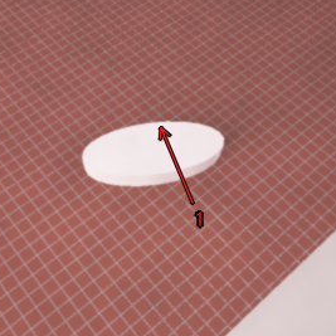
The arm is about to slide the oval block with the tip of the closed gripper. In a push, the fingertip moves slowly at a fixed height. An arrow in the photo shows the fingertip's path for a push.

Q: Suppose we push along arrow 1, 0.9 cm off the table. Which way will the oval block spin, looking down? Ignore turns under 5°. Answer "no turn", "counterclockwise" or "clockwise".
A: counterclockwise
